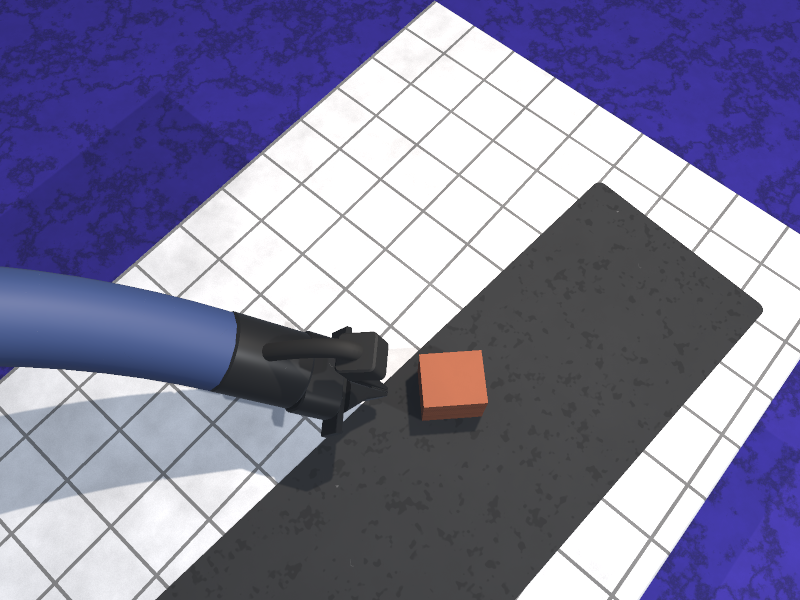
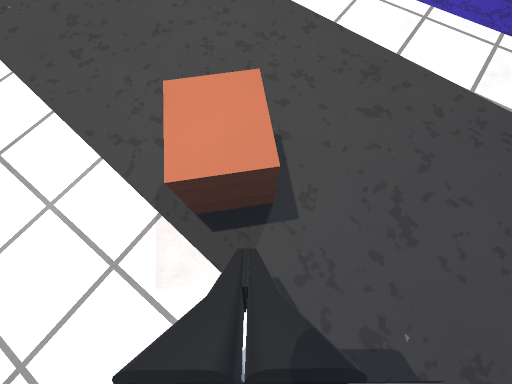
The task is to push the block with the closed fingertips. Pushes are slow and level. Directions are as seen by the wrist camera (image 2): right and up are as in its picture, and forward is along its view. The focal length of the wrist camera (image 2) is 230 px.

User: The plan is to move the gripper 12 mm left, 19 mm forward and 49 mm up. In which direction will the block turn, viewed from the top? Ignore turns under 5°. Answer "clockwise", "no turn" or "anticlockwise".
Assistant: no turn

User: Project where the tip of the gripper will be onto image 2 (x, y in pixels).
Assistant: [223, 149]

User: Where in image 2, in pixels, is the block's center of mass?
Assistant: [224, 148]

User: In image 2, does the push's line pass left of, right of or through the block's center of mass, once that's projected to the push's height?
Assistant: Through it

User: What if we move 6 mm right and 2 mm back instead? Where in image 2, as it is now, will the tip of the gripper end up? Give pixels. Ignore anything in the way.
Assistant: [263, 262]
